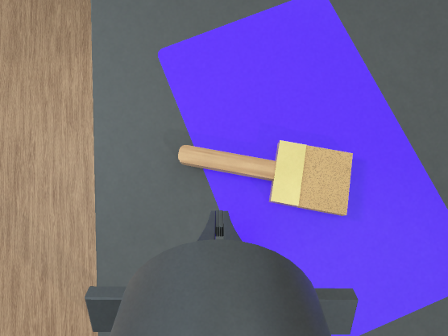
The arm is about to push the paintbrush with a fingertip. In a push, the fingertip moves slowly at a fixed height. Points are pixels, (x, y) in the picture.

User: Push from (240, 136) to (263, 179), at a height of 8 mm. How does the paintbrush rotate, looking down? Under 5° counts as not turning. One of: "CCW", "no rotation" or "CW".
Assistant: CCW
